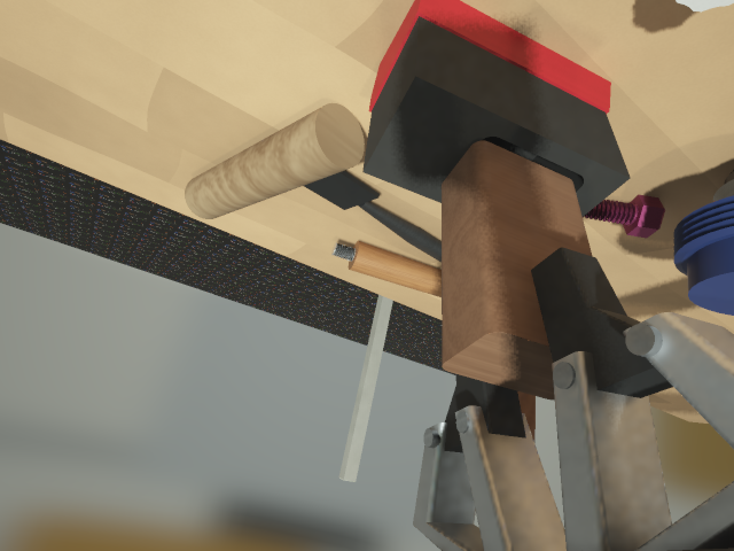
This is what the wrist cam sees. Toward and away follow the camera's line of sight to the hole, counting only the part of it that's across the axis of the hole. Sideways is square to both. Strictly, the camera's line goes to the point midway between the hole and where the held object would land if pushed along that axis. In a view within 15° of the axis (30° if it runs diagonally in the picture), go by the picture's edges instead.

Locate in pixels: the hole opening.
(514, 183)

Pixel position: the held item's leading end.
(505, 186)

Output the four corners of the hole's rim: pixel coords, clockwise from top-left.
(487, 132), (590, 179), (536, 226), (443, 188)

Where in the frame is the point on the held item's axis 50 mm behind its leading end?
(526, 343)

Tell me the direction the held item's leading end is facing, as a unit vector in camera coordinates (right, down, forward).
[0.10, -0.81, 0.58]

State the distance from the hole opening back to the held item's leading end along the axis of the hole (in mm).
1.3 mm

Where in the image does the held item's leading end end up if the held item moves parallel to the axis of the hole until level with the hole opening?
(505, 182)

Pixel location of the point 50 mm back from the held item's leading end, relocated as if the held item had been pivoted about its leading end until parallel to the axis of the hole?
(526, 343)

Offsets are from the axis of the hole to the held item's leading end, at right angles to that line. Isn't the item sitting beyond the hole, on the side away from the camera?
No

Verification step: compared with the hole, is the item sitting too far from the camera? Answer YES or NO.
NO

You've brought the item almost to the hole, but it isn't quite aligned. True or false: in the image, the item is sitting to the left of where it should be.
True

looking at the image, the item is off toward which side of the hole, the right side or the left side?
the left side

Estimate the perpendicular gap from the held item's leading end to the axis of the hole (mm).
2.6 mm
